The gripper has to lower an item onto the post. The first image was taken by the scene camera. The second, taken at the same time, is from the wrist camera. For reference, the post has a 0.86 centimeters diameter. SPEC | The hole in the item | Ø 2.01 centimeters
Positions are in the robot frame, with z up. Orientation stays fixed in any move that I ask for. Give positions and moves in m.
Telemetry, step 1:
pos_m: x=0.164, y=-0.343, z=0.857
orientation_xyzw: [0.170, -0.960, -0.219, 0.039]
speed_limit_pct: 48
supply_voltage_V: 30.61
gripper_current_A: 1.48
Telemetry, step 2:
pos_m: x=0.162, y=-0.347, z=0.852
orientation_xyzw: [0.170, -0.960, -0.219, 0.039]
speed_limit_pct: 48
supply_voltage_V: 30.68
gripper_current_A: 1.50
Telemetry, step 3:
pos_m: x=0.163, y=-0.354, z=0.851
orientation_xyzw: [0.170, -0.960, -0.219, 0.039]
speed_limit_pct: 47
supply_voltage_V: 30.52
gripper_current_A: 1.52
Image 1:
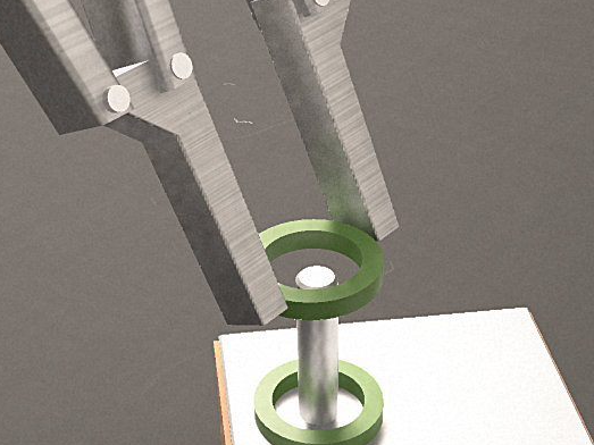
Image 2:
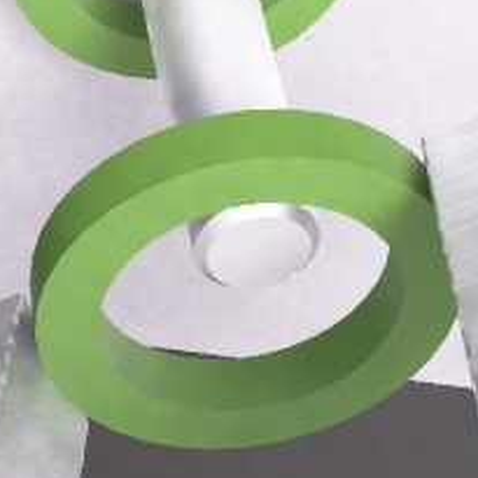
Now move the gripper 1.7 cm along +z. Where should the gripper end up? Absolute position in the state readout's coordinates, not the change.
x=0.163, y=-0.354, z=0.868

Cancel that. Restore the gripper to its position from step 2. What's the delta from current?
x=-0.001, y=0.007, z=0.001

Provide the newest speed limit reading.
47%
